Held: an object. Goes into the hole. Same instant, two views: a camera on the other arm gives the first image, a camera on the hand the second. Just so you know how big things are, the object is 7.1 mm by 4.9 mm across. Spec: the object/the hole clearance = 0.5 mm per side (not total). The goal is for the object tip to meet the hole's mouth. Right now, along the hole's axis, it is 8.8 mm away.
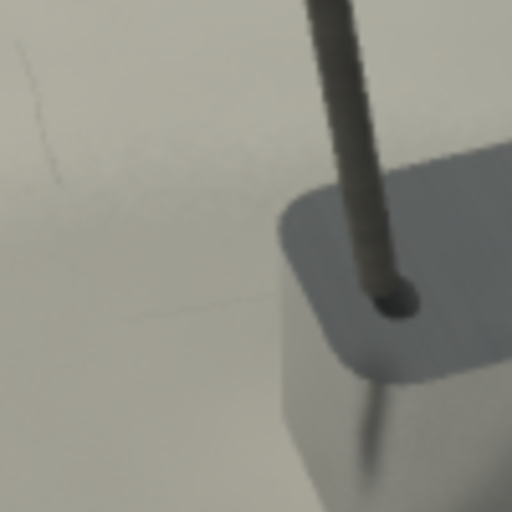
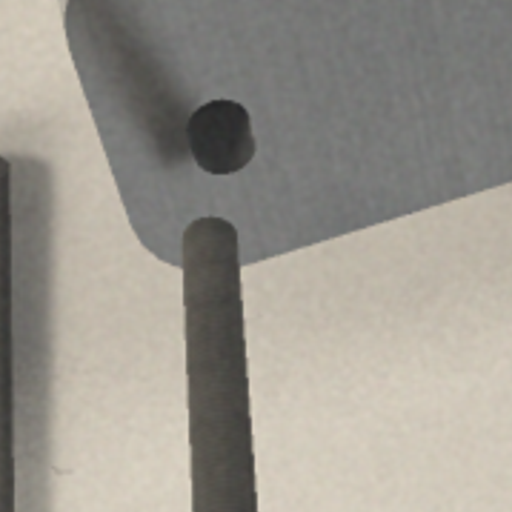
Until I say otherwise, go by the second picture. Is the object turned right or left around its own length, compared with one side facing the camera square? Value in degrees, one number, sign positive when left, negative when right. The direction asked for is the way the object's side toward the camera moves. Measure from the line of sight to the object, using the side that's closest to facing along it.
-4
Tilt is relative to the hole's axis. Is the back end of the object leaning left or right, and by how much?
Left, 9°
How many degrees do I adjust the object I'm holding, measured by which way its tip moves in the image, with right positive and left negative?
-9°
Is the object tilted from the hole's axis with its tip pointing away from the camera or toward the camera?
Toward
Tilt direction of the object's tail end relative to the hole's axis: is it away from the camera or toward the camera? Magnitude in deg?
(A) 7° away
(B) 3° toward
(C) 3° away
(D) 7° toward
C
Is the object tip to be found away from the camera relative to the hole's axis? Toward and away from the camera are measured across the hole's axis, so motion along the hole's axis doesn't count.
Yes
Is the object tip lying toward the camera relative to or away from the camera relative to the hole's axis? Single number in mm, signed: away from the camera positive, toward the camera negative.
+4
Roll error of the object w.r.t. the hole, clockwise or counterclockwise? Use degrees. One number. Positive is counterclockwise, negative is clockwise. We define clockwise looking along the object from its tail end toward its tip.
-15
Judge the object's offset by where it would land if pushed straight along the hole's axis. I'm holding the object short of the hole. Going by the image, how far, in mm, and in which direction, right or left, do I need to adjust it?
4 mm, right
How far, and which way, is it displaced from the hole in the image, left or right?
4 mm left
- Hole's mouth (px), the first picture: (395, 297)
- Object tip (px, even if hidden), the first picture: (378, 277)
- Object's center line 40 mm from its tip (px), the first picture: (336, 44)
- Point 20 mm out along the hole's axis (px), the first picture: (397, 178)
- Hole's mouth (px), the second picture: (221, 137)
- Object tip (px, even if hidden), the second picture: (209, 243)
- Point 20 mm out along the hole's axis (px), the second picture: (264, 267)
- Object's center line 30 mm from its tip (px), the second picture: (224, 497)
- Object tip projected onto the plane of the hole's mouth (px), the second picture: (192, 188)
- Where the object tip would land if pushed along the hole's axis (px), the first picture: (377, 328)
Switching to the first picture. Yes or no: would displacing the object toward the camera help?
No
